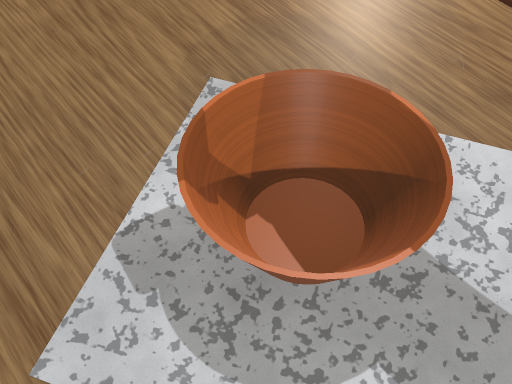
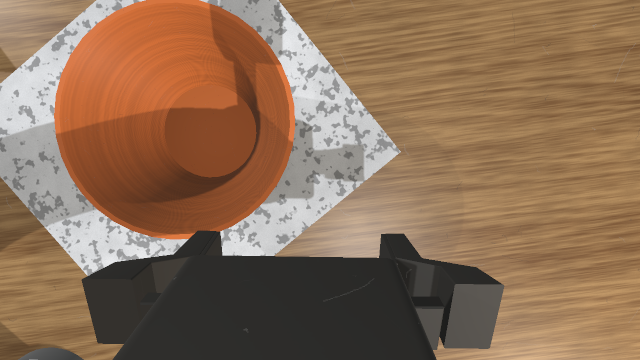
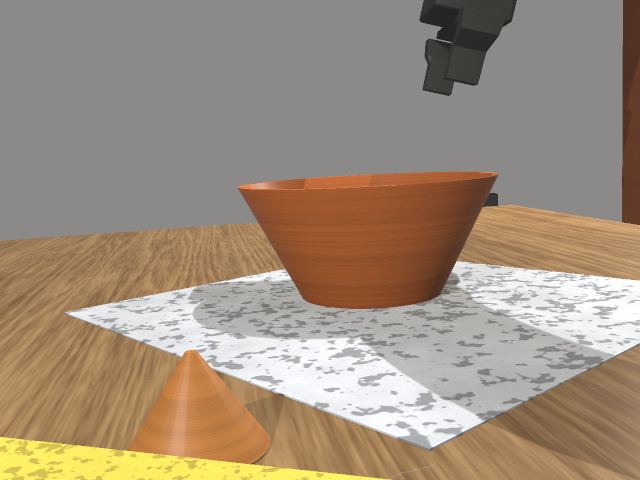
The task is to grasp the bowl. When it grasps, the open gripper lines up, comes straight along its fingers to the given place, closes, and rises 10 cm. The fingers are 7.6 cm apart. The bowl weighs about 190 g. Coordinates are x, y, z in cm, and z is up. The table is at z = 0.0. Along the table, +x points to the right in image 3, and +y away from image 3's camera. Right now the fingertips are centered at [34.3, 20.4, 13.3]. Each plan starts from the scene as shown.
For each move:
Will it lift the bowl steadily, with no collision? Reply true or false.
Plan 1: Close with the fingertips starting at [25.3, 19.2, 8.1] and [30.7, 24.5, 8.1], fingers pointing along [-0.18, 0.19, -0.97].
false
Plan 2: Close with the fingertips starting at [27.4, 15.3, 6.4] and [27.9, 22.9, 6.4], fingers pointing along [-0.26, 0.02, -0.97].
false
